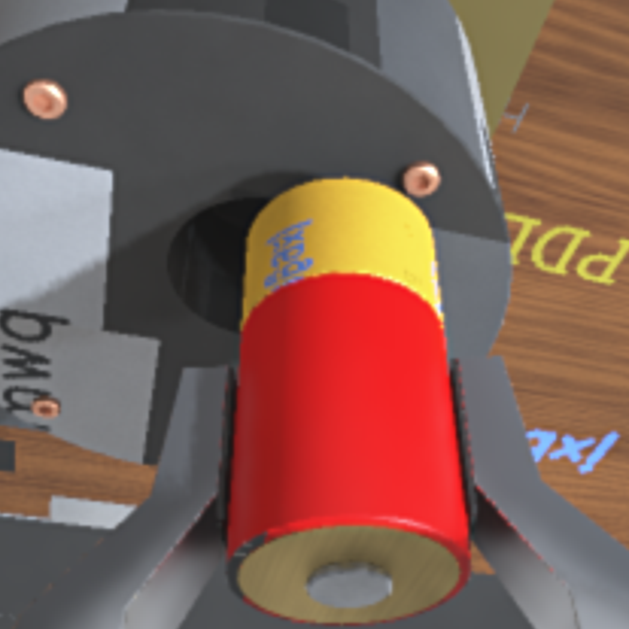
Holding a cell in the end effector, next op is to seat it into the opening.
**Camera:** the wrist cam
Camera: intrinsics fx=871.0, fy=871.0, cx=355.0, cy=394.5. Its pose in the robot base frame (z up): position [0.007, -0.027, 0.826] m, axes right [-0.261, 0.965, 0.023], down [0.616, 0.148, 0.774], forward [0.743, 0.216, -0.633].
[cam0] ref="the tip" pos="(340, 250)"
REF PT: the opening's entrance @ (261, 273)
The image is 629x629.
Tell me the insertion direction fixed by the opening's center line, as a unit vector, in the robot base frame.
[0.00, 0.00, -1.00]
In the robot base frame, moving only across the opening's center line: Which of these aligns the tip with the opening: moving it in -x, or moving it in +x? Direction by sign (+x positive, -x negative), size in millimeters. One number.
13.1
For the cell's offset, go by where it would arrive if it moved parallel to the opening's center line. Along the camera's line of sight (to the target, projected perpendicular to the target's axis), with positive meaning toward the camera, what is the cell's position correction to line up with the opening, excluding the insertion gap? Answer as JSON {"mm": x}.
{"mm": -11.1}
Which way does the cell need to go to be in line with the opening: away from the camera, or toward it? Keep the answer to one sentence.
It needs to go away from the camera.
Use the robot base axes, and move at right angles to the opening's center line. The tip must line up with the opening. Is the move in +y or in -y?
-y
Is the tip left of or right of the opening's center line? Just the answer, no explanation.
Right
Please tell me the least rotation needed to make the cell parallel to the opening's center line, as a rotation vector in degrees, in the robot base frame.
[1, -2, 0]
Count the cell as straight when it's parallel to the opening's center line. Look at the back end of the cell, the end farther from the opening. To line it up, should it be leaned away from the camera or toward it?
Toward it
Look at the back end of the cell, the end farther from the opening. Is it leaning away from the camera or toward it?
Away
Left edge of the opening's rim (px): (167, 269)
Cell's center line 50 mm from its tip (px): (349, 579)
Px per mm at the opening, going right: 6.5
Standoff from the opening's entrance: 6.8 mm
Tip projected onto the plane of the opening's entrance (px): (339, 219)
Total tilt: 2.0 deg
